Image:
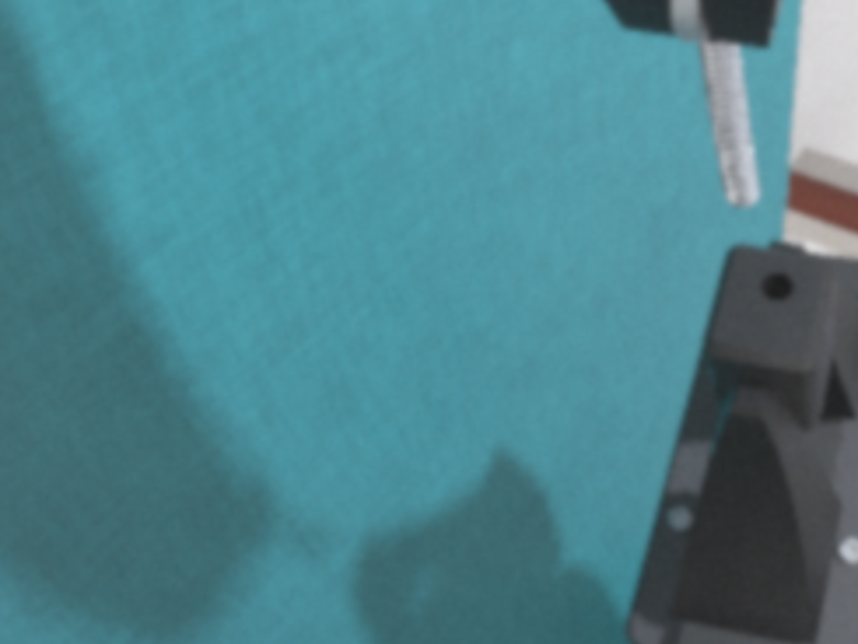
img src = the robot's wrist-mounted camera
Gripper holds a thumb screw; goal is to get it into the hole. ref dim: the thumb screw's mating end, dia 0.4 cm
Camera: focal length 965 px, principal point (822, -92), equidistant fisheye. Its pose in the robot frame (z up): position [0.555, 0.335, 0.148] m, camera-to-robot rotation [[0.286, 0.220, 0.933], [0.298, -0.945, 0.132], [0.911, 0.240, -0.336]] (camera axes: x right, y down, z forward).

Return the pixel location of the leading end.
(741, 194)
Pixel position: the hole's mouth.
(777, 286)
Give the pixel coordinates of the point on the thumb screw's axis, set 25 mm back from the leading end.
(719, 53)
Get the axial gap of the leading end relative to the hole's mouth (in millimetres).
25.4 mm
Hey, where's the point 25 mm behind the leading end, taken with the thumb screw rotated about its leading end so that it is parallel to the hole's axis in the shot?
(726, 52)
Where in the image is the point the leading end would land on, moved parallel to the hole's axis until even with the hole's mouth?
(753, 293)
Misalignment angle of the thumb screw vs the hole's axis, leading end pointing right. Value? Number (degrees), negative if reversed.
2
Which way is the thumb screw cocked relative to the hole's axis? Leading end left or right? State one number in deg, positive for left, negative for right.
-2
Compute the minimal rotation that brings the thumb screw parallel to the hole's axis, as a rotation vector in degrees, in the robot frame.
[1, 1, -1]
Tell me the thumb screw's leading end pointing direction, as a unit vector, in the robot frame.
[0.78, -0.63, -0.01]
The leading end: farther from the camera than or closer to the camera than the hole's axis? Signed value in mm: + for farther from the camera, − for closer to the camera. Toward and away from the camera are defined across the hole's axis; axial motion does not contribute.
-0.8
